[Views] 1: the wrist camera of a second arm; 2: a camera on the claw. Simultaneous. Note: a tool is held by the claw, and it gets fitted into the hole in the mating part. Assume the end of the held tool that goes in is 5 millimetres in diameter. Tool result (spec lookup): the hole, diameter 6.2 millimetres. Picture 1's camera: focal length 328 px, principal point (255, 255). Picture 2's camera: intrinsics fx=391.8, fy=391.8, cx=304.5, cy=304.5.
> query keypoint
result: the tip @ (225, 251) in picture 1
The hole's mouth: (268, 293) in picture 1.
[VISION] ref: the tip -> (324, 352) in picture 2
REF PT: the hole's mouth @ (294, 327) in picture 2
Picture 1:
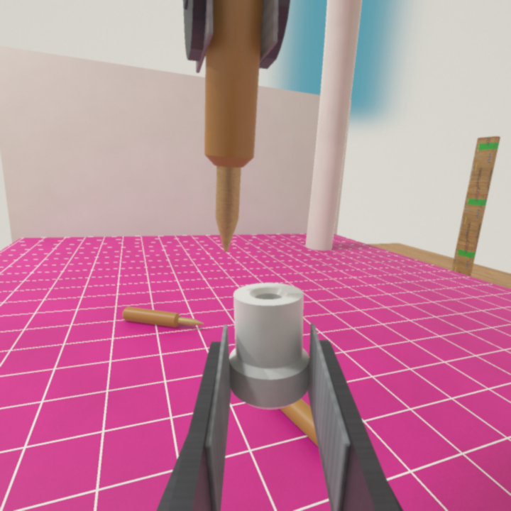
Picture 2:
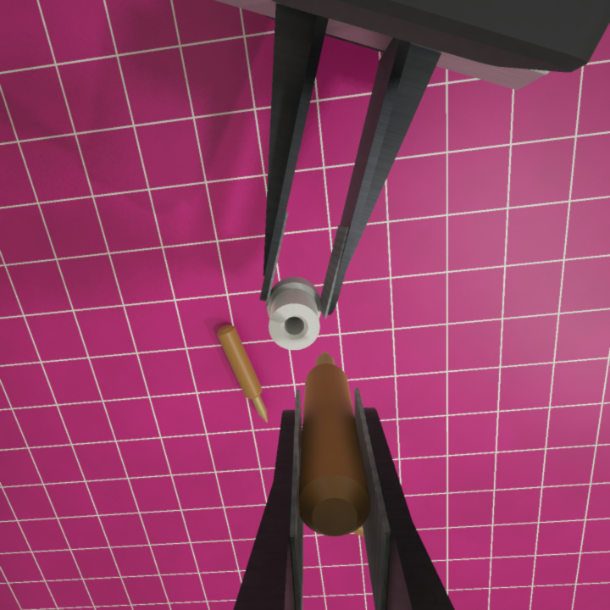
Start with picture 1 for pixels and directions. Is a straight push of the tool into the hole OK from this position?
Not yet. Swing the tool's back end 4° left and 7° to the far side, pivoting on its tip. Shift the tool 9 mm right and 2 mm to the near side. Then slide it straight in.
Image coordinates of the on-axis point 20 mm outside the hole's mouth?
(267, 203)
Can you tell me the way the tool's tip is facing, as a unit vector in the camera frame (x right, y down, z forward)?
[-0.06, 0.94, 0.32]
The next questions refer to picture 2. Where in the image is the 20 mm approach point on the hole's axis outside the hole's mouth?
(294, 359)
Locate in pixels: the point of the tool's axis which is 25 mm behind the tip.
(327, 392)
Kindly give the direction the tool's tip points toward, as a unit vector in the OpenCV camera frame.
[0.03, -0.24, 0.97]
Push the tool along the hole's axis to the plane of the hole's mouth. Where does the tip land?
(322, 338)
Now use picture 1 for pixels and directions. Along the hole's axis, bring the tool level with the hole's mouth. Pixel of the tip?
(227, 291)
